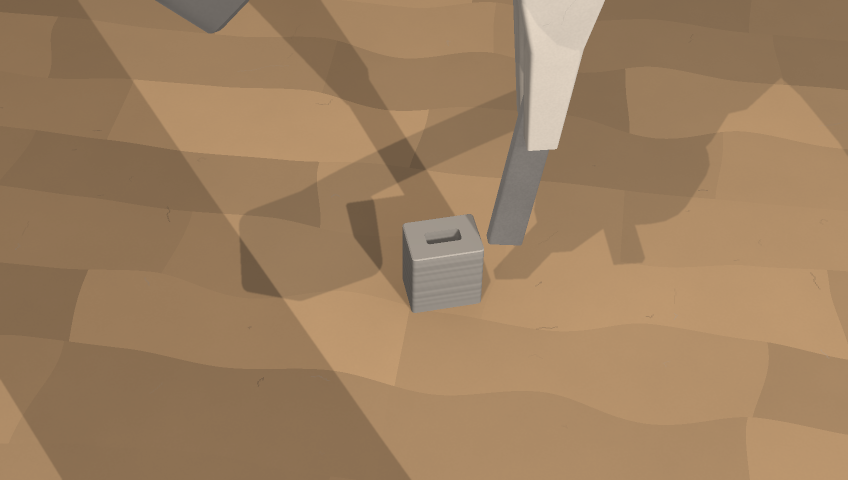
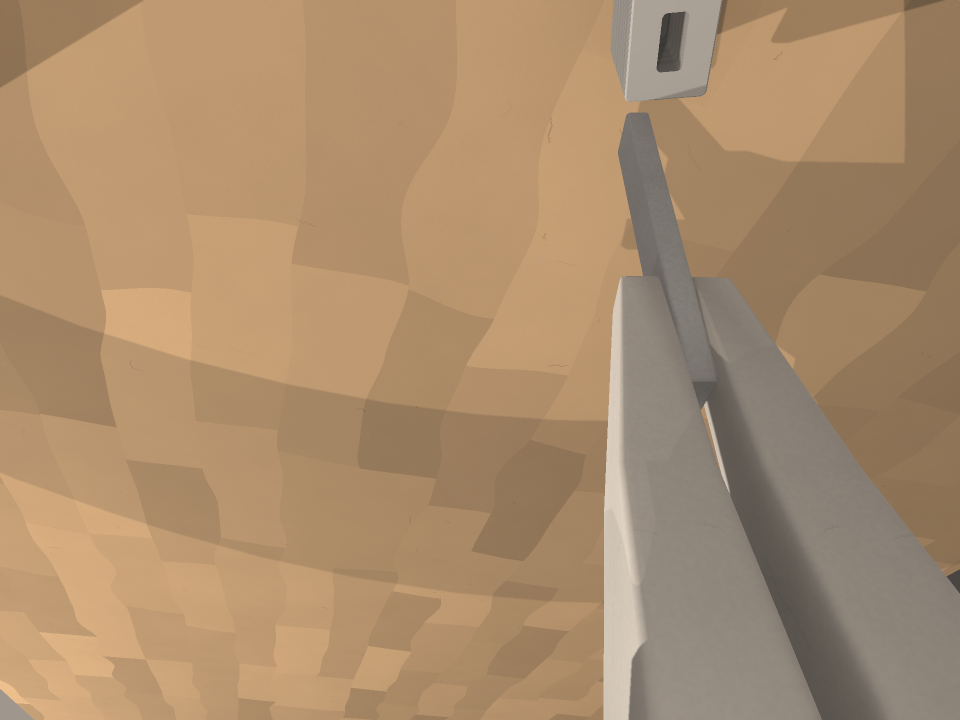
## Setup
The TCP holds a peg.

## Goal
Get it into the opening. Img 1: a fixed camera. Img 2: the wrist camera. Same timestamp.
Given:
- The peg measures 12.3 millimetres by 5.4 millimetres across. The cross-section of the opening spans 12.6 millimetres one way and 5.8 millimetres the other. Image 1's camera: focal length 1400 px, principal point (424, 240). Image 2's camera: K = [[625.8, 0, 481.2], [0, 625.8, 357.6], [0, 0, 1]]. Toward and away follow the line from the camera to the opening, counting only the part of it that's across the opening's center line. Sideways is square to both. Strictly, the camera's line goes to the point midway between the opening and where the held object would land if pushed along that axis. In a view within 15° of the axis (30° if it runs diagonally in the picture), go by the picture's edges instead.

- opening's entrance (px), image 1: (443, 236)
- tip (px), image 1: (504, 240)
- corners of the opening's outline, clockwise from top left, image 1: (423, 233), (458, 228), (462, 239), (427, 244)
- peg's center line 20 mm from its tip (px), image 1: (515, 198)
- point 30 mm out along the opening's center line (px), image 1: (445, 174)
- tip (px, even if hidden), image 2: (632, 133)
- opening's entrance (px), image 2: (672, 43)
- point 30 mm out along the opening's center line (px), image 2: (702, 106)
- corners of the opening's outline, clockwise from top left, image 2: (662, 13), (690, 11), (681, 70), (655, 72)
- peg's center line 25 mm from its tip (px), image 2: (649, 204)
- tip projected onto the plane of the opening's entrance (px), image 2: (631, 131)
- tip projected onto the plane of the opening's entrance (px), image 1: (503, 242)
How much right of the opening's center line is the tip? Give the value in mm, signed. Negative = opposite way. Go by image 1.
+21.4
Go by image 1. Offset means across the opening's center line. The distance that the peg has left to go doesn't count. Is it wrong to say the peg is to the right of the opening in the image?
No
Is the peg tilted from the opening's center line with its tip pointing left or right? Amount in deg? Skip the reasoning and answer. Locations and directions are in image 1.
8 deg left
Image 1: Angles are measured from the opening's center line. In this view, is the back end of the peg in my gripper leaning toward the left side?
No
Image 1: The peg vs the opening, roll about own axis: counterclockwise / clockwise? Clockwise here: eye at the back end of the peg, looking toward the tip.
clockwise
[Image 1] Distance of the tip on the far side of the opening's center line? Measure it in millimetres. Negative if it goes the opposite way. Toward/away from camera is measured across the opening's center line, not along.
-1.3
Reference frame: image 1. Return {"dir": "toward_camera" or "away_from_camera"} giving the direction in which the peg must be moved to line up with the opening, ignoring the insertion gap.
{"dir": "away_from_camera"}
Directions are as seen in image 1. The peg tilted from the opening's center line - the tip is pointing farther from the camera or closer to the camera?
closer
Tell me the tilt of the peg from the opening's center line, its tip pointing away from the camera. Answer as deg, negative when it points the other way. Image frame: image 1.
-3
